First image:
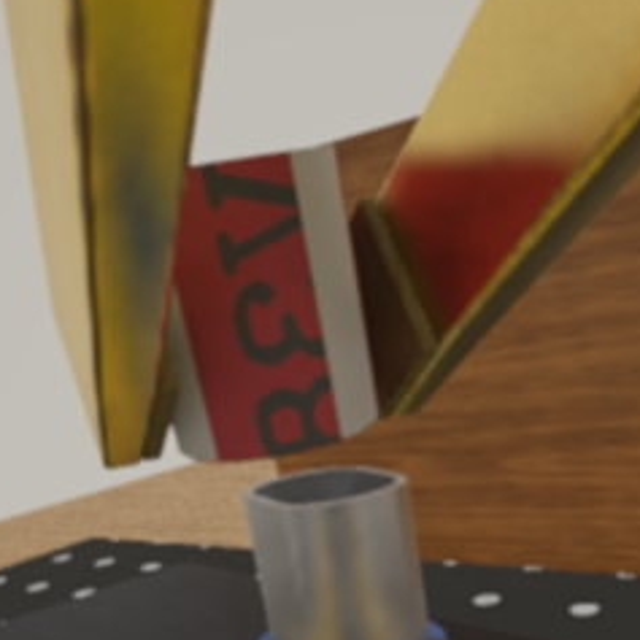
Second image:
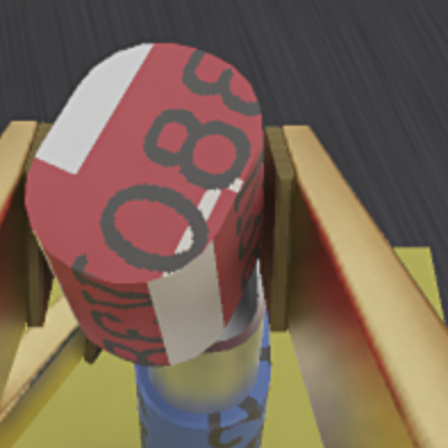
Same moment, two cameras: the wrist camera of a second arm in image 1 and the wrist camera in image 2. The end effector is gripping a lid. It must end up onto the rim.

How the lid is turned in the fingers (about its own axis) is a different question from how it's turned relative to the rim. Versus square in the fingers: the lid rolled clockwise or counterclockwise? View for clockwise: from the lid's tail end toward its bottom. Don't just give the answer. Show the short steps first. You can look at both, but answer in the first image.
Across its bottom, its midline runs from [185, 435] to [376, 404]
Square in the fingers, that would run from [189, 446] to [364, 395]
So it's rolled about 26° clockwise
Answer: Clockwise

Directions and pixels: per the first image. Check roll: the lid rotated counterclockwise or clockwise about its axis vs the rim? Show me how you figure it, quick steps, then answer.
Across its bottom, its midline runs from [185, 435] to [376, 404]
Matched to the rim, that would run from [189, 447] to [364, 395]
So it's rolled about 27° clockwise
Answer: Clockwise

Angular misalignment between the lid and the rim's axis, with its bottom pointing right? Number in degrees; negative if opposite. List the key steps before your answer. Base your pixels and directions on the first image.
Bottom at [281, 420]
20 mm back along its center line: [245, 249]
If it were straight, that would be at [250, 248]
The difference has a component of 4.5 px left
At about 8.83 px/mm, that's 4.5 / 8.83 = 0.5 mm
Its tail end leans asin(0.5 / 20) = 1° that way, so its bottom points right
Answer: 1

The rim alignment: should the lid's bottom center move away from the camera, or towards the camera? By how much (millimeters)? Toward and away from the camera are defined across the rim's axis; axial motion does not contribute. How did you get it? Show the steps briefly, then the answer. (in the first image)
The first image: bottom at [281, 420], rim at [323, 485]
The second image: bottom at [167, 253], rim at [204, 269]
Let g be the gap along the axis, d the offset away from the first image's camera, and s the offset to the right in the first image
s ≈ -3.7 mm
In the first image it looks 8.6 mm out along the axis: 0.98 g + 0.19 d = 8.6
In the second image it looks 1.9 mm out along the axis: 0.48 g + 0.82 d - 0.3 s = 1.9
Solving: g = 9.7 mm, d = -4.7 mm
Answer: Away, 4.7 mm

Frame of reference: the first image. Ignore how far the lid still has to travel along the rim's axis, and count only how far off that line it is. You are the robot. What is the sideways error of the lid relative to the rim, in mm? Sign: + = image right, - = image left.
-3.7 mm

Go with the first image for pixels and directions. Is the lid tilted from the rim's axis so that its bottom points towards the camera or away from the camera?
Away

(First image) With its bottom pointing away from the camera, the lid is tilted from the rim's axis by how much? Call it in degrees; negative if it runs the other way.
8

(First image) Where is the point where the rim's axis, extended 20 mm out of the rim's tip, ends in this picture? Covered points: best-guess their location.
[296, 328]

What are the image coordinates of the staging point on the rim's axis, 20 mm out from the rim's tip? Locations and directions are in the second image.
[206, 194]

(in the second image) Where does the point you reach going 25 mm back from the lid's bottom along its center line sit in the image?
[148, 169]

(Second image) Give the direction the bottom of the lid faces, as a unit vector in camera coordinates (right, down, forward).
[0.10, 0.60, 0.79]

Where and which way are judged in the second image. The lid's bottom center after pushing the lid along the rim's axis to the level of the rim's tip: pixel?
[168, 288]

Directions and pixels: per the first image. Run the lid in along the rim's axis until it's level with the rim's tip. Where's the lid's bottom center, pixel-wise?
[295, 497]
